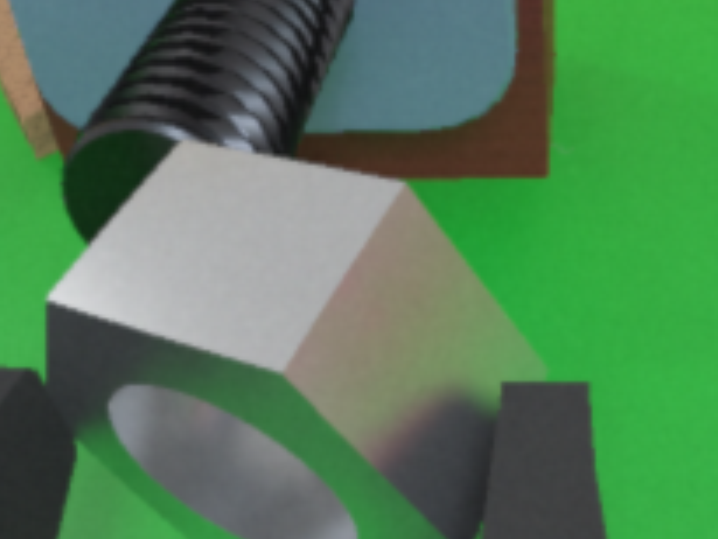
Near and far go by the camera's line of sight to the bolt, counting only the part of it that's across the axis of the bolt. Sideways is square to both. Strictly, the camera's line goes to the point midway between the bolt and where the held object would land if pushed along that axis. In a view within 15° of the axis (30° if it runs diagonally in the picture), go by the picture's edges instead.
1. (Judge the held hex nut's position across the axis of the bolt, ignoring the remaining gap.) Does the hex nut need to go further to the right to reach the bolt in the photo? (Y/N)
N
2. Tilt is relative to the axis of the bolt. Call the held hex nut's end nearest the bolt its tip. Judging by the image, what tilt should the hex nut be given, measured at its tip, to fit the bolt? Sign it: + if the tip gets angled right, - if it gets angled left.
-13°
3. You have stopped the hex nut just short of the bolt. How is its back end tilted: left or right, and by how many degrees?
Left, 13°
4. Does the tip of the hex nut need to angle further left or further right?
Further left
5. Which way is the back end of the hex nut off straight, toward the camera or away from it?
Away from the camera, by 12°.
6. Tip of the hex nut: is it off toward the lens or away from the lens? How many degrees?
Toward the lens, 12°
